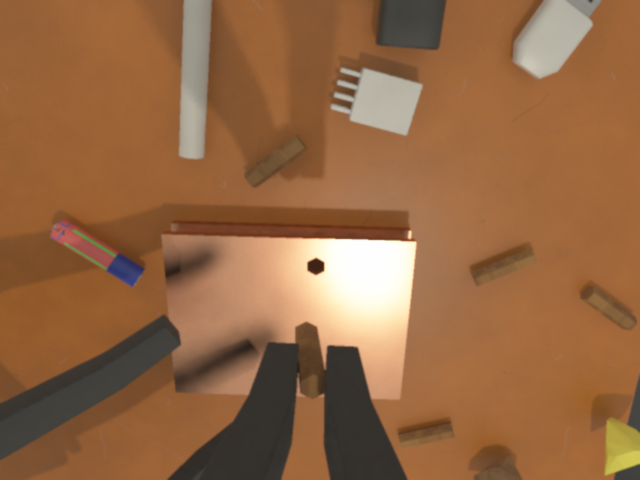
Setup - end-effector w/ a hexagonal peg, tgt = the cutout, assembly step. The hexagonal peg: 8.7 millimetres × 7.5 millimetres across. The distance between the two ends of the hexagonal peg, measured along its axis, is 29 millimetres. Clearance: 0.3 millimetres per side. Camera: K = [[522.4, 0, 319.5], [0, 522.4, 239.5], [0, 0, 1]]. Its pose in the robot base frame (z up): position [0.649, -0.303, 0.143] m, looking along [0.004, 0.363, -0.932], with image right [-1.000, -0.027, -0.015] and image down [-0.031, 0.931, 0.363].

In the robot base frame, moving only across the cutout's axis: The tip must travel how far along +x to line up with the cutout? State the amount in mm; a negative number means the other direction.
-2.2
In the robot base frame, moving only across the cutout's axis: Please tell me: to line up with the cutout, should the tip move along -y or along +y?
+y
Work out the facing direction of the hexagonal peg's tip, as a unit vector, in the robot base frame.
[0.11, -0.01, -0.99]
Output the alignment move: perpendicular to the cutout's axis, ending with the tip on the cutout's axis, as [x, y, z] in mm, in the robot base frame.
[-2.2, 2.2, 0.0]
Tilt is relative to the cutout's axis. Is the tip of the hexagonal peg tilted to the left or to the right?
The tip is tilted to the left.
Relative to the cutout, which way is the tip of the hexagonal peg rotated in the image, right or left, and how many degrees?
Left, 6 degrees
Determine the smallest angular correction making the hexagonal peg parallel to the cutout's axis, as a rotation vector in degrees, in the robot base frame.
[1, 6, 0]
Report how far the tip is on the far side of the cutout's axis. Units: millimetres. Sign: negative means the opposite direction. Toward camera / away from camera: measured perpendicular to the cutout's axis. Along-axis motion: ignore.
-2.1
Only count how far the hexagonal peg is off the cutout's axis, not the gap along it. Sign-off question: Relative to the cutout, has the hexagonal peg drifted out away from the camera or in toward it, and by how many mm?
In toward the camera, 2.1 mm
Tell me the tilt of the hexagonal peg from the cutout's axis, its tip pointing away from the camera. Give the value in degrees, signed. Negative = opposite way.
0
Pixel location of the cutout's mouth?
(316, 266)
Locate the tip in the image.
(306, 332)
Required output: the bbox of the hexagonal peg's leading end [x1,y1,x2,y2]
[294, 321, 317, 342]
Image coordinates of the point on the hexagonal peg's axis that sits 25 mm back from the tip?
(312, 377)
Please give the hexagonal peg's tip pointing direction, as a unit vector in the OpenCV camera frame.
[-0.10, -0.37, 0.92]
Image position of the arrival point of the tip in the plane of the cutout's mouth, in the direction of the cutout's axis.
(311, 261)
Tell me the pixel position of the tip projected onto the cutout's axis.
(312, 338)
